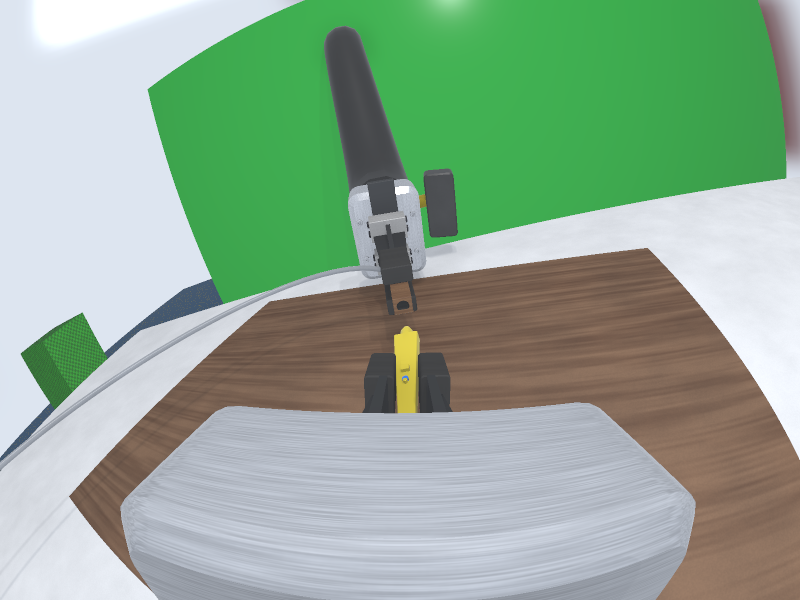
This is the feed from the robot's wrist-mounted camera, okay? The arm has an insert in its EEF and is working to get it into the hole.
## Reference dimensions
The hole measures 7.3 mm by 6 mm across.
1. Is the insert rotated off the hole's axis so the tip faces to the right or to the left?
Right

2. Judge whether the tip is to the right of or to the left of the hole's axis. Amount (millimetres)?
0 mm

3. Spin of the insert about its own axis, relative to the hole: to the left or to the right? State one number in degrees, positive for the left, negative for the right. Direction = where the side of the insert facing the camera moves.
7

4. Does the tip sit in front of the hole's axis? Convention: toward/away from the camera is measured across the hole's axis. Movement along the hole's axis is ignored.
No

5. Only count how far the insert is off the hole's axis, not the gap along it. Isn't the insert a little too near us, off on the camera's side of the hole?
No
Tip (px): (406, 328)
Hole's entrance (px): (403, 306)
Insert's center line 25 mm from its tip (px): (407, 360)
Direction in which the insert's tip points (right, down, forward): [0.01, -0.54, 0.84]
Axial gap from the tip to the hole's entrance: 19 mm
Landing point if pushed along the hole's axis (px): (402, 308)
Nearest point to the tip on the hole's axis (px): (406, 325)
